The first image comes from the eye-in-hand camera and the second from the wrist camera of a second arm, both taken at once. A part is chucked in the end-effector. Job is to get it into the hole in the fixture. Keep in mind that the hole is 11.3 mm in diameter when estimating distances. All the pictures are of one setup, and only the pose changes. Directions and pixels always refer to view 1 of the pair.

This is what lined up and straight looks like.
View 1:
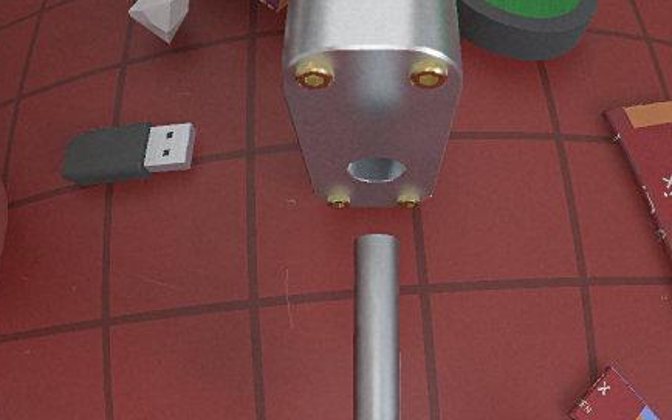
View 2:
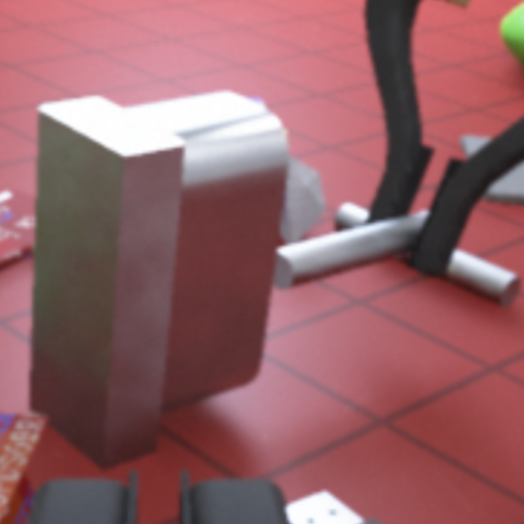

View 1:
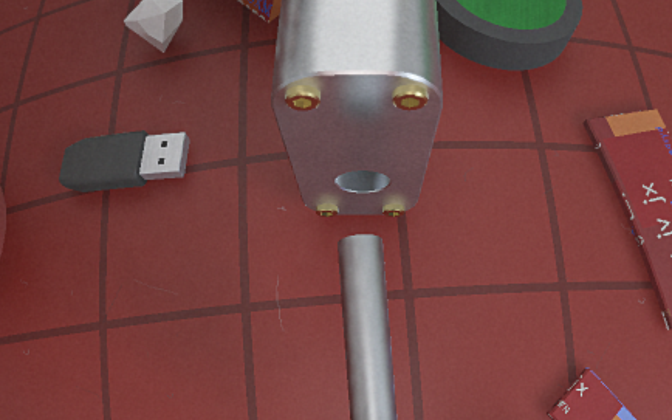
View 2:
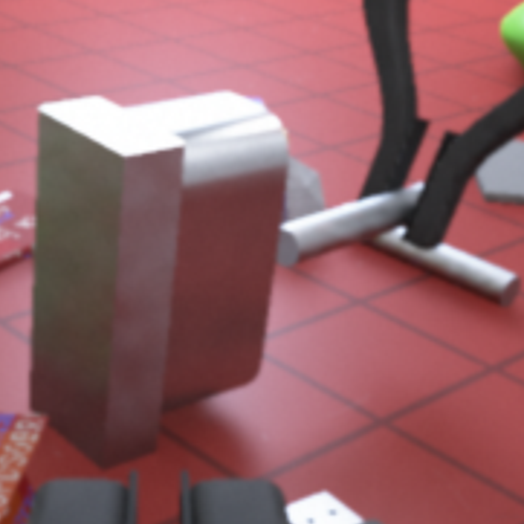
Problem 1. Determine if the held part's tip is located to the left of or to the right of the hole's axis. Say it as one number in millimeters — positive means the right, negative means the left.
-0.5
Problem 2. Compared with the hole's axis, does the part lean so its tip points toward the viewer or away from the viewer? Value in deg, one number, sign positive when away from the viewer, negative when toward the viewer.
0
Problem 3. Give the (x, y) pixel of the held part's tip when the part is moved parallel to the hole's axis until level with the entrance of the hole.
x=360, y=170

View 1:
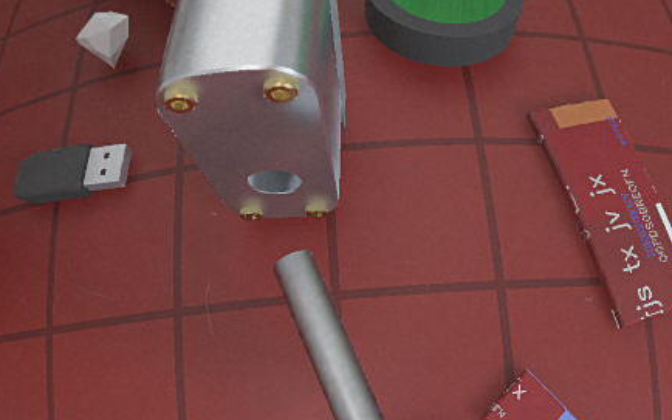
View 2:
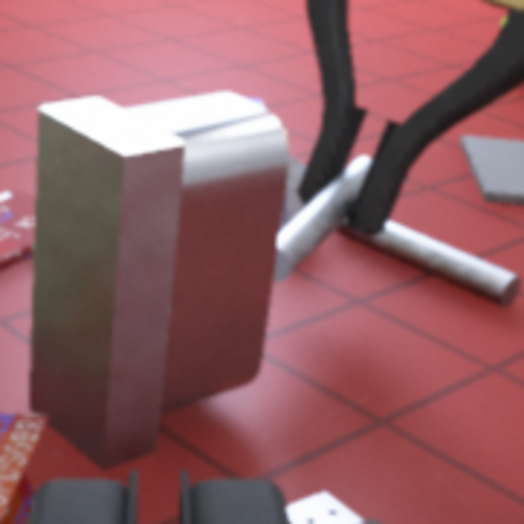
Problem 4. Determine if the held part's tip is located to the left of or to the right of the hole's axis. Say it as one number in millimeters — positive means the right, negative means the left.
+4.6
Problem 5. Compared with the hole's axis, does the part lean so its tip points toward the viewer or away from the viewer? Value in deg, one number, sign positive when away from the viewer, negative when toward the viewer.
+10
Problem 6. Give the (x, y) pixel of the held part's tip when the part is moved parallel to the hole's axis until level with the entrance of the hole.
x=296, y=183
